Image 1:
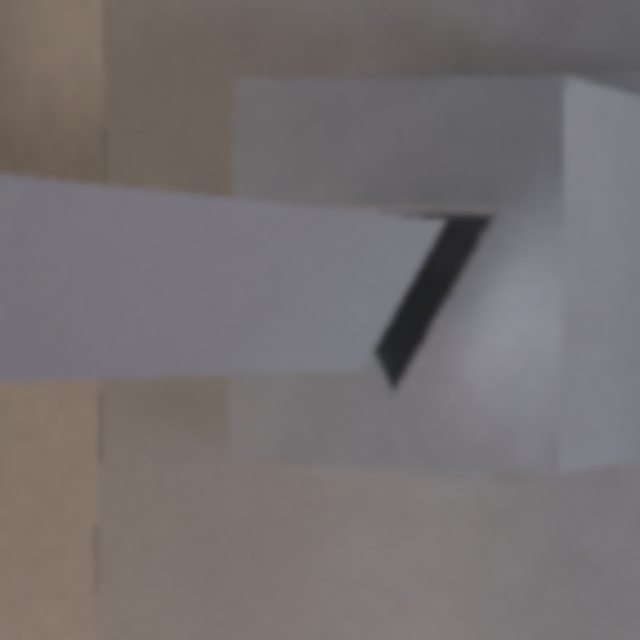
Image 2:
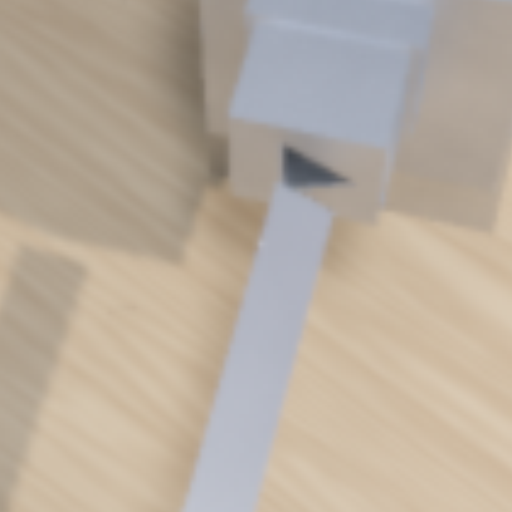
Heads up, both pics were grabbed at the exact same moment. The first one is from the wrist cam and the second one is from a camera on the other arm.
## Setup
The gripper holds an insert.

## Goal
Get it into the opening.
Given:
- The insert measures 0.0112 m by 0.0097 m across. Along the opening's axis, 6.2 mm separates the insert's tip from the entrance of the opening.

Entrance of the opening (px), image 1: [393, 272]
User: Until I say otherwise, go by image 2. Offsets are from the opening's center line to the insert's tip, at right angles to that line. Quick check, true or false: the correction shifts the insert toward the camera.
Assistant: False
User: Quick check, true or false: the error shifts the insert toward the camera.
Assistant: True
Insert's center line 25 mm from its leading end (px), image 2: [259, 334]
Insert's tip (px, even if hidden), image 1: [366, 270]
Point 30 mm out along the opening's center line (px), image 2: [261, 330]
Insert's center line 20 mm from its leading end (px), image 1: [227, 262]
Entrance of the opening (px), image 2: [305, 172]
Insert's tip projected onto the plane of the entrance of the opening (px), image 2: [305, 170]
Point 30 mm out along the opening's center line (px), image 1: [185, 261]
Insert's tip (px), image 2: [296, 202]
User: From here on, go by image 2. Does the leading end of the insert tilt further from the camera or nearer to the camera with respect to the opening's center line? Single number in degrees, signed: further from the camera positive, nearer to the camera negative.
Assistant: 0
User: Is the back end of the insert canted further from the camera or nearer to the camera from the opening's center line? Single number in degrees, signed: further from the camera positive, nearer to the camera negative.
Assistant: 0
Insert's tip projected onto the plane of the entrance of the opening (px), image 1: [403, 272]
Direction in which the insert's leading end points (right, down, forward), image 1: [0.26, 0.01, 0.97]
